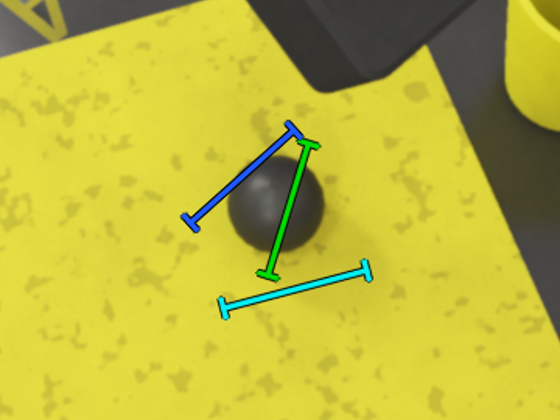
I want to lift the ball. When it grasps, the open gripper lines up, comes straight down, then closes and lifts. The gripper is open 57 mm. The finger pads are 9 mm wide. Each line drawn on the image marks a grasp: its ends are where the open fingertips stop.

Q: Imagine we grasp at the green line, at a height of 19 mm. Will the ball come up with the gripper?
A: Yes.
